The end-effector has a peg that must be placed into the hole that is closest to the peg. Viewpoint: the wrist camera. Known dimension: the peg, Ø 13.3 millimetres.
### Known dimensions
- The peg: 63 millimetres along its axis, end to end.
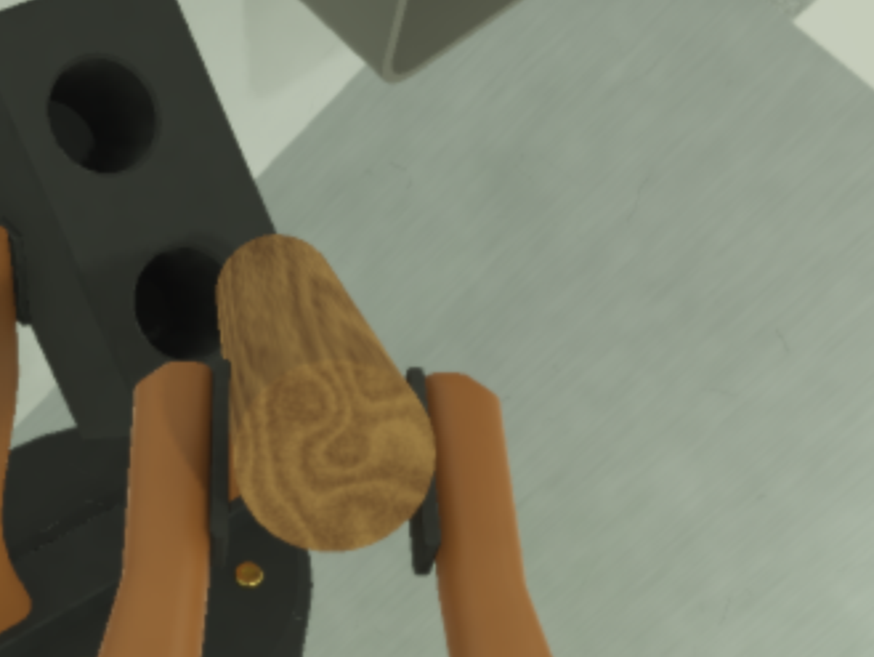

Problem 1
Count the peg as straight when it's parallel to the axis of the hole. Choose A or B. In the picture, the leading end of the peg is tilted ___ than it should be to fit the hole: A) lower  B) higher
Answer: B

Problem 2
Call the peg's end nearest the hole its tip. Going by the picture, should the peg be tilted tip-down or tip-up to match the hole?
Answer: tip-down

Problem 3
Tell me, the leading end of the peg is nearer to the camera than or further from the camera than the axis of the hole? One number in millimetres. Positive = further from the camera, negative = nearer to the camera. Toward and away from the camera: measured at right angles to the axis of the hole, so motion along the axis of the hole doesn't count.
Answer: 2.5
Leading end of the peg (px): [276, 294]
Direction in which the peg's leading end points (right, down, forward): [0.02, -0.25, 0.97]
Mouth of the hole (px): [187, 303]
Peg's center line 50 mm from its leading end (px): [316, 408]

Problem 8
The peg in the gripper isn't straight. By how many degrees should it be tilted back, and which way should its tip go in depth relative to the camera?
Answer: 29°, tip toward the camera

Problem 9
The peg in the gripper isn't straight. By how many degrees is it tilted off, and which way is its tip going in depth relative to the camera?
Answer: 29°, tip away from the camera
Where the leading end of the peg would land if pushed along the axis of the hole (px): [208, 311]
